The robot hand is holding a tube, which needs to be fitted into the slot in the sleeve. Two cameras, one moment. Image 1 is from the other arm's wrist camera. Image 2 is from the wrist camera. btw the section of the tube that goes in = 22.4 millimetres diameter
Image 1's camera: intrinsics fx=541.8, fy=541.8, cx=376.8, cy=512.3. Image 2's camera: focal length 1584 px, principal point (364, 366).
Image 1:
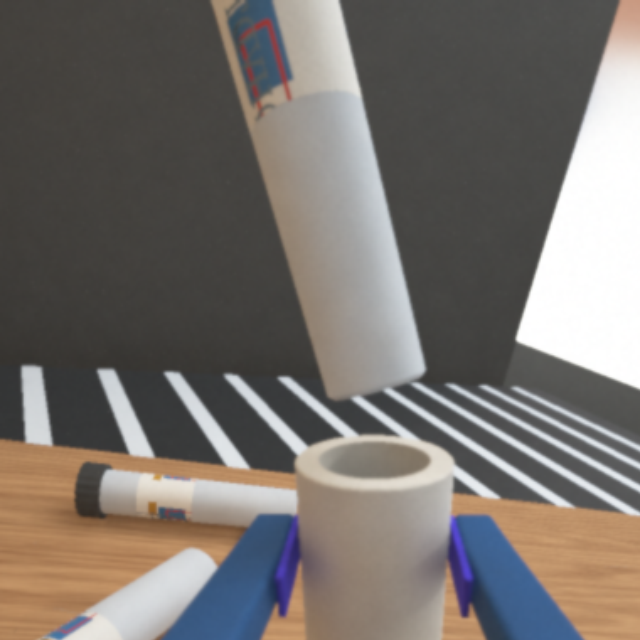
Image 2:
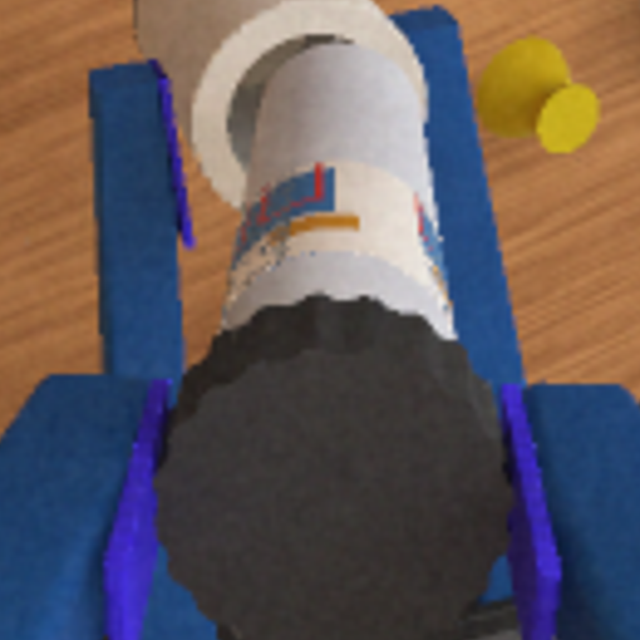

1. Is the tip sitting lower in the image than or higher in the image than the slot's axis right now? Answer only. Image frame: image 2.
Higher
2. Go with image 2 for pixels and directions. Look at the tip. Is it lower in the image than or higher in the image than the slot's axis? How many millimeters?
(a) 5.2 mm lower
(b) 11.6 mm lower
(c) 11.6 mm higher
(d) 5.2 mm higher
d
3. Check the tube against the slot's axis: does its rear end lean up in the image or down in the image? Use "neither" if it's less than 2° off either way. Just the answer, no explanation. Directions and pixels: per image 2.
Up
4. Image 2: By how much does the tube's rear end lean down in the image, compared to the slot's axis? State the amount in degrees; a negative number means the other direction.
-6
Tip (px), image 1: (377, 387)
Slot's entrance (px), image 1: (374, 458)
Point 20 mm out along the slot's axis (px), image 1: (375, 368)
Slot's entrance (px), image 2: (311, 117)
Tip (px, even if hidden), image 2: (340, 121)
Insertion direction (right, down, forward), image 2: [-0.29, -0.49, 0.82]
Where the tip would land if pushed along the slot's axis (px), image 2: (311, 84)
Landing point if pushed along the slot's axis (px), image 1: (377, 451)
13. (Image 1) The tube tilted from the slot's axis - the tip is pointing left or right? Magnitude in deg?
Right, 16°
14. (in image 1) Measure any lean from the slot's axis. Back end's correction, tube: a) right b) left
a
